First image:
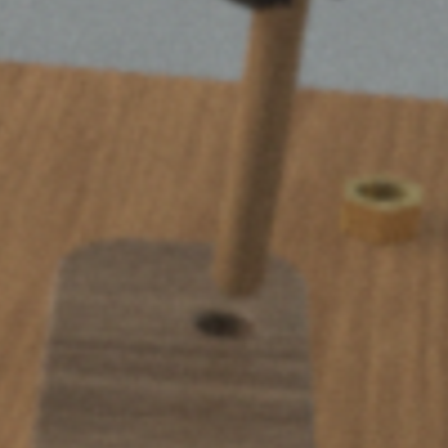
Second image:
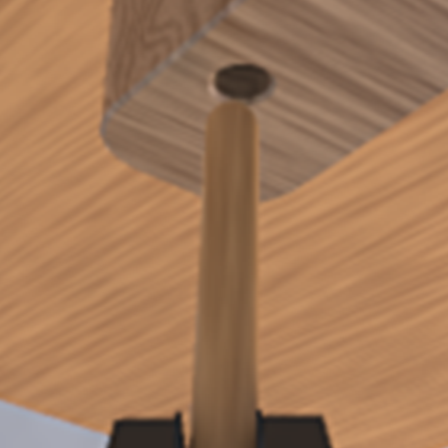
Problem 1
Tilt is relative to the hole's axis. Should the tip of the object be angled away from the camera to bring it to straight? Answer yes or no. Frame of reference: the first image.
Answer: no
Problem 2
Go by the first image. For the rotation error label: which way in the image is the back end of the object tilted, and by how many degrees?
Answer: Right, 4°
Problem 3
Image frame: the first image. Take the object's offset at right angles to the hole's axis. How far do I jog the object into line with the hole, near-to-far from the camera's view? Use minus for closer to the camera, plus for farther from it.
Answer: -0.8 mm
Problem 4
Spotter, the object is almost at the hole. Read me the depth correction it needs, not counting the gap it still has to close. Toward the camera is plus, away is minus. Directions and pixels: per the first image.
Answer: +0.8 mm
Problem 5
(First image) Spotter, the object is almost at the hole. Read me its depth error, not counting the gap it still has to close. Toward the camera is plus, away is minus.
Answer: -0.8 mm
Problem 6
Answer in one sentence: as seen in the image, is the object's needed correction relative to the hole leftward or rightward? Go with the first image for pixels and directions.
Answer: Its needed correction is leftward.
